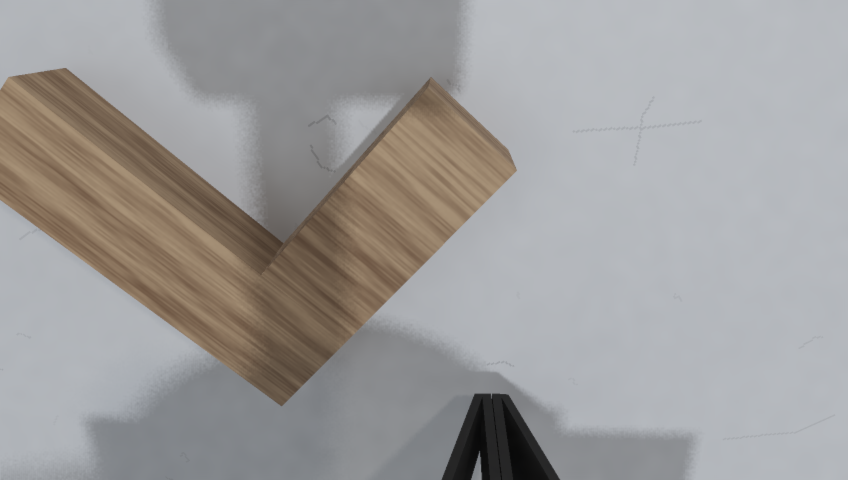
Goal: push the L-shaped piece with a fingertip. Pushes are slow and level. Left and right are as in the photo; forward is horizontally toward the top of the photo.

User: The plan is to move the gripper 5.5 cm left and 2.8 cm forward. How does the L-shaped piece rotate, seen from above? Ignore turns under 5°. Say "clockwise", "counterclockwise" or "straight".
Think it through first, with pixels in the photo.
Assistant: The push goes from (490, 421) to (205, 291).
In the photo, it goes mostly left.
The center of mass is at (256, 229). Projected to the push's height, it's at (253, 233).
The push's line passes below the center of mass.
Pushing left, below the center of mass, turns it clockwise.
Answer: clockwise

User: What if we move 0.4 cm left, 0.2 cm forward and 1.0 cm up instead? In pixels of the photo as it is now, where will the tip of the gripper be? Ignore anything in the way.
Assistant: (471, 447)

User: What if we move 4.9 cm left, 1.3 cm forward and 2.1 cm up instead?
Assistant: (203, 432)
